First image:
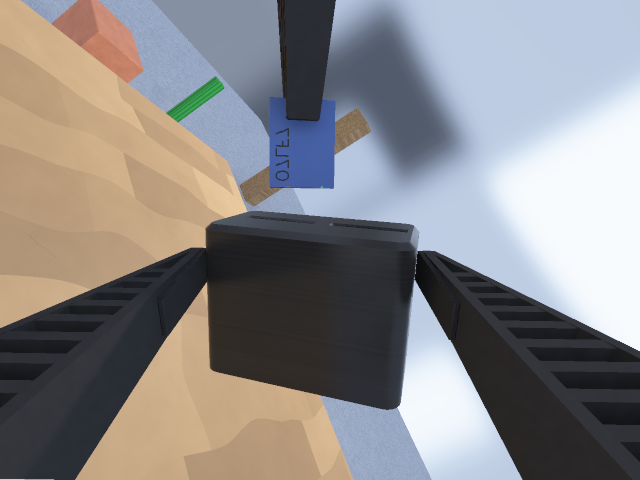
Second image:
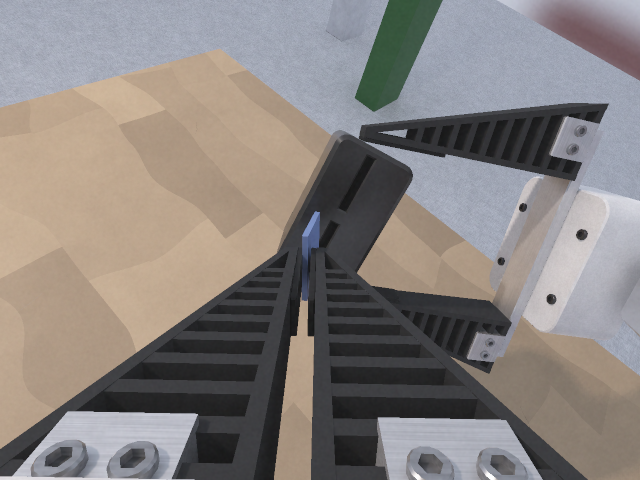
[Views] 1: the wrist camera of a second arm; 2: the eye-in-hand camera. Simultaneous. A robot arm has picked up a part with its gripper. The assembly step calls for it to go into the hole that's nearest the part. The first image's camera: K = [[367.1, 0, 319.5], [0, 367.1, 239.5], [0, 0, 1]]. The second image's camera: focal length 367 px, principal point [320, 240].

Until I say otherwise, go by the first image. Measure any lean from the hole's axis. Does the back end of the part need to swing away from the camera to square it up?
No

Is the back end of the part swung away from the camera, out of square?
Yes

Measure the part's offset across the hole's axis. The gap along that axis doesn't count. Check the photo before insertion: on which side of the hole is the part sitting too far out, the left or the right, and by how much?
The right, 7.5 mm

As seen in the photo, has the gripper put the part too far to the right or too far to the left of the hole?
It has put it too far to the right.

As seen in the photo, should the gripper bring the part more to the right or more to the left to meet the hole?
It should bring it more to the left.

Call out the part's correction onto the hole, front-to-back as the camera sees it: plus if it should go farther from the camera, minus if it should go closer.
-3.1 mm

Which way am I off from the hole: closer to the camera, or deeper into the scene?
Deeper into the scene.

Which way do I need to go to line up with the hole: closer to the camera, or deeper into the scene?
Closer to the camera.
